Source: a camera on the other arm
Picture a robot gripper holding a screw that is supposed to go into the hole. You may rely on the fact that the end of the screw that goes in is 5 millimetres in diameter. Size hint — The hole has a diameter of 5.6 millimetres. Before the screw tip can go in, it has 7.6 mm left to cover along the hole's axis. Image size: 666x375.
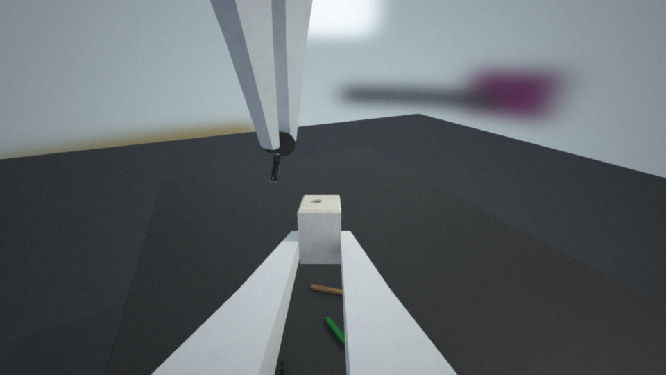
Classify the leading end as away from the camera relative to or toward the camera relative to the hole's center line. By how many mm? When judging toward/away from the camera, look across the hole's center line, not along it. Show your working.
Leading end at [273, 181], hole at [315, 200]
Gap along the axis ≈ 7.6 mm
Pushed straight in, it lands at [274, 194]
Its miss has a component of 8.6 px away from the camera
Scale that way ≈ 0.57 px/mm
Offset = 8.6 / 0.57 = 15.1 mm
So: away, 15.1 mm
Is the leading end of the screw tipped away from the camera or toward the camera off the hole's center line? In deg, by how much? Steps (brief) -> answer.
If it were straight, the screw would be seen about 75° from end-on
It's seen about 86° from end-on
Its tail end leans 86 - 75 = 11° away from the camera, so its leading end points toward the camera
So: toward, 11 deg
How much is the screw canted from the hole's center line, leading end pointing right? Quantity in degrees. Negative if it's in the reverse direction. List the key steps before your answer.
Leading end at [273, 181]
20 mm back along its center line: [278, 146]
If it were straight, that would be at [270, 146]
The difference has a component of 7.0 px right
At about 1.84 px/mm, that's 7.0 / 1.84 = 3.8 mm
Its tail end leans asin(3.8 / 20) = 11° that way, so its leading end points left
So: -11
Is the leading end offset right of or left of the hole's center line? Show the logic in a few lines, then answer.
Leading end at [273, 181], hole at [315, 200]
Gap along the axis ≈ 7.6 mm
Pushed straight in, it lands at [274, 194]
Its miss has a component of 40.7 px left
Scale that way ≈ 1.82 px/mm
Offset = 40.7 / 1.82 = 22.4 mm
So: left
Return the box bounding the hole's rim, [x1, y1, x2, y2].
[310, 199, 320, 202]
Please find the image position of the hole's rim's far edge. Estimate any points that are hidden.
[314, 199]
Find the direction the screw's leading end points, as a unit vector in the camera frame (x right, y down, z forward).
[-0.16, 0.99, 0.05]
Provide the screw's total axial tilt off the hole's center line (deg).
16 deg
